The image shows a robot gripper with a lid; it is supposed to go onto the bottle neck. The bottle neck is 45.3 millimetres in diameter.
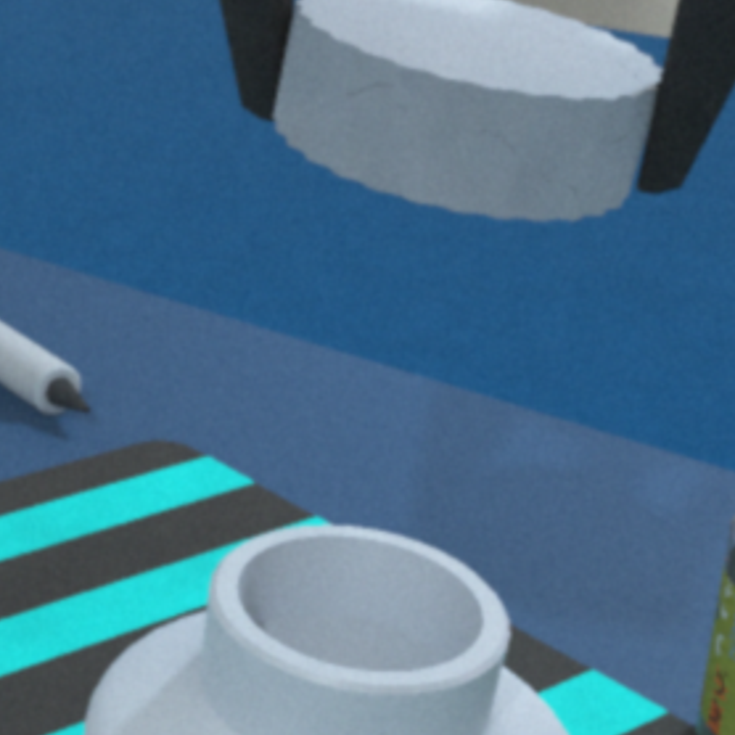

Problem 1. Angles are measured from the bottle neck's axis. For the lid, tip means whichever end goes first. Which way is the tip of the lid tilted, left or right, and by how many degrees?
Left, 4 degrees
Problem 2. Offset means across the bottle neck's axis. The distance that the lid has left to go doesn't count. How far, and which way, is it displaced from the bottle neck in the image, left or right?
1 mm right
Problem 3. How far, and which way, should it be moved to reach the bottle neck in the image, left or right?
1 mm left
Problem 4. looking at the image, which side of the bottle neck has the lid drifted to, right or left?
right
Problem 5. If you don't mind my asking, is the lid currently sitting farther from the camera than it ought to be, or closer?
farther
